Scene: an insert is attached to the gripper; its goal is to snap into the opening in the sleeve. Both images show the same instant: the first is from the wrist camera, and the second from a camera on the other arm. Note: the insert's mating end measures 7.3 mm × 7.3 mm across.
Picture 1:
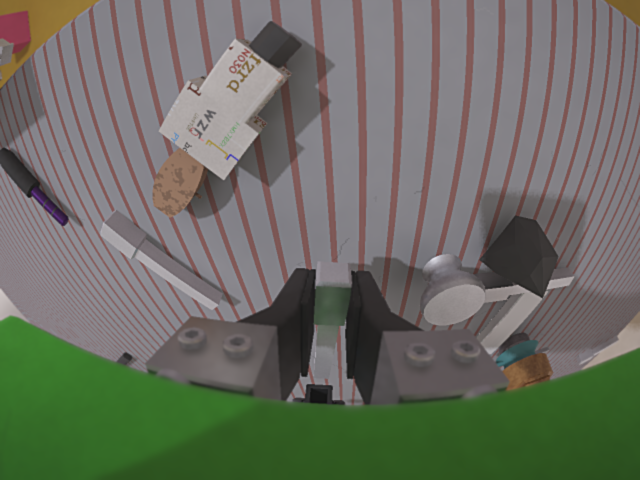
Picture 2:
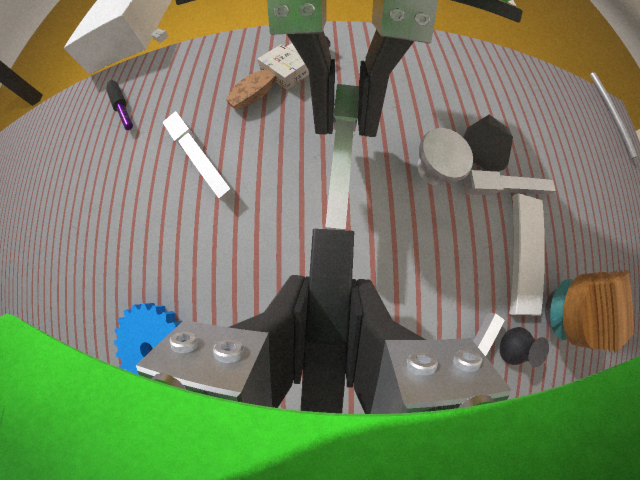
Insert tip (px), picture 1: (321, 371)
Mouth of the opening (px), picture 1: (318, 396)
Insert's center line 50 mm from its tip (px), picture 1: (329, 309)
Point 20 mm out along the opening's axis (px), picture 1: (319, 379)
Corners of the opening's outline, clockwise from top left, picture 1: (310, 388), (328, 389), (327, 404), (309, 403)
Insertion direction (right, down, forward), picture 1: [-0.01, 0.80, 0.60]
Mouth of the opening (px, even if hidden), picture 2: (333, 234)
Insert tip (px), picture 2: (334, 230)
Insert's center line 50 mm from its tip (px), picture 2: (345, 119)
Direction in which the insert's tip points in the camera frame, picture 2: [-0.11, 0.98, -0.19]
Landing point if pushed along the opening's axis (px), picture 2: (334, 241)
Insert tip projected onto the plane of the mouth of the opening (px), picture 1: (321, 375)
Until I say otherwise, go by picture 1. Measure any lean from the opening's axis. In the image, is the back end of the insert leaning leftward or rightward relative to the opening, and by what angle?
Rightward, 2.3°
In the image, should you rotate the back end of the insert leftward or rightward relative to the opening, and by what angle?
Leftward, 2.3°
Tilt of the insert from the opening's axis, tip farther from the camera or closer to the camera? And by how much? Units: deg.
Farther, 0.9°
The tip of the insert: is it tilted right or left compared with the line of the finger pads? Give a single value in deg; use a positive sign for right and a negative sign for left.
-2.8
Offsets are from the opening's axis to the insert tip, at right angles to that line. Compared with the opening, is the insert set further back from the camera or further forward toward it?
Further back
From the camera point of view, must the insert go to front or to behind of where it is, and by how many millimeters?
To front, 11.5 mm
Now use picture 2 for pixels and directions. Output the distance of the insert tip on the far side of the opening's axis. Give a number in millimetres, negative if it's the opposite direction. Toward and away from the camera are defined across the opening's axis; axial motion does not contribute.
11.5
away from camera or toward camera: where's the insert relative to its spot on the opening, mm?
away from camera, 11.5 mm
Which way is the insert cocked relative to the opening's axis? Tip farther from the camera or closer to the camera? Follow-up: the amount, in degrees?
Farther, 0.8°
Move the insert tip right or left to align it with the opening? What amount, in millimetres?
Left, 0.5 mm
